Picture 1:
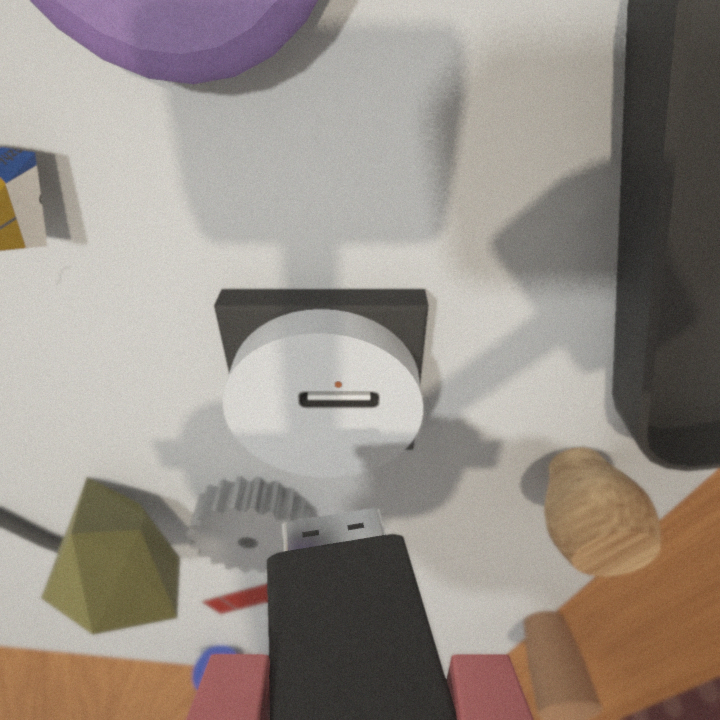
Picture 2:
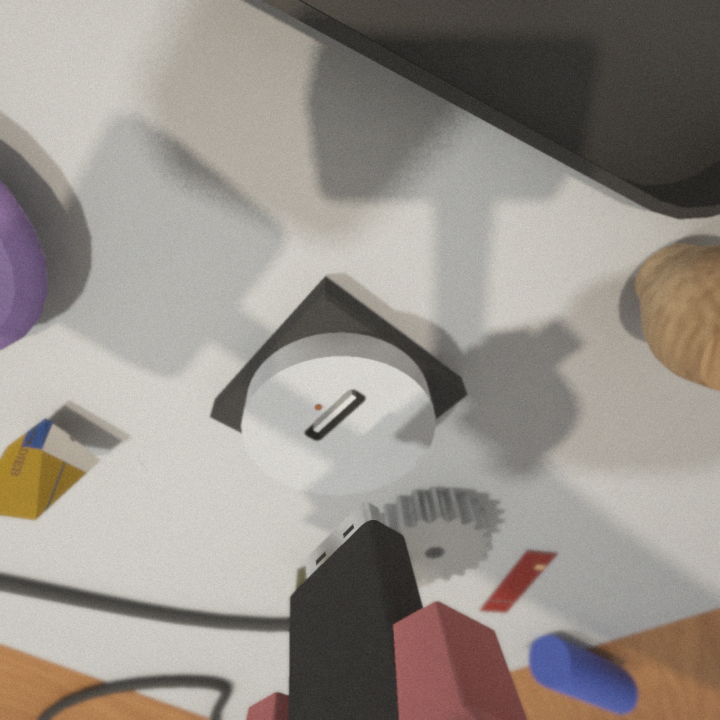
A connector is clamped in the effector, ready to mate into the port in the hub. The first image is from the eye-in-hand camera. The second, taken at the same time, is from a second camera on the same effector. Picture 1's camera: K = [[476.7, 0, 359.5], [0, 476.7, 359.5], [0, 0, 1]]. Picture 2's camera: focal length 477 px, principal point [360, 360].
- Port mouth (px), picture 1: [338, 399]
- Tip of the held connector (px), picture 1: [331, 521]
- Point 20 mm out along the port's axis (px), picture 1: [335, 458]
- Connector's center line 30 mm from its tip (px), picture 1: [356, 679]
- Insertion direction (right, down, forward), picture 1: [0.00, -0.62, 0.79]
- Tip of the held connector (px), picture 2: [341, 534]
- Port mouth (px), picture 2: [334, 416]
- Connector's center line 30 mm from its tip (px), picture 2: [359, 680]
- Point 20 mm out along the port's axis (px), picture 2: [335, 474]
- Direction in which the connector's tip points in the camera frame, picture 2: [-0.12, -0.44, 0.89]
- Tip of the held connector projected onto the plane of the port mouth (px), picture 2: [338, 420]
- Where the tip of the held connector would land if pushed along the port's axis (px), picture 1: [337, 404]
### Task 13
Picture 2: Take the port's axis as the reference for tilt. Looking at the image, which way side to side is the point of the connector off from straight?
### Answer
Left
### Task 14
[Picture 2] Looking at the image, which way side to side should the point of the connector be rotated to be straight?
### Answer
Right
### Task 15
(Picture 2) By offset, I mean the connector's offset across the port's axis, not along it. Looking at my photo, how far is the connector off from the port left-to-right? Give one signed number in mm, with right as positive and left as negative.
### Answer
+1.1 mm
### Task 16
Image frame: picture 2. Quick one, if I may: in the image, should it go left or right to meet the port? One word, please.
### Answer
left
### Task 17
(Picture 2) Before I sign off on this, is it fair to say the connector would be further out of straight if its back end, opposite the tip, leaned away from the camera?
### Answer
No
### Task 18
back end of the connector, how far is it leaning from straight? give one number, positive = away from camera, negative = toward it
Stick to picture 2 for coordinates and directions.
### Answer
-10°
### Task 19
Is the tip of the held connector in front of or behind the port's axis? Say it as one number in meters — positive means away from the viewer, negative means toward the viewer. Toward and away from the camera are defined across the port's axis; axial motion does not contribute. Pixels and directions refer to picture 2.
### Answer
0.0015
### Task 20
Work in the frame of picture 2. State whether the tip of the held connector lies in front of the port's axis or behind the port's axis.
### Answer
Behind
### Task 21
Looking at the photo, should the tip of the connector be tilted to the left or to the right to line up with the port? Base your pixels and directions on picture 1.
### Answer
To the right.
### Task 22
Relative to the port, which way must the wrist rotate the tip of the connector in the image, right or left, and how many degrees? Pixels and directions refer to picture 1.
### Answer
Right, 10 degrees
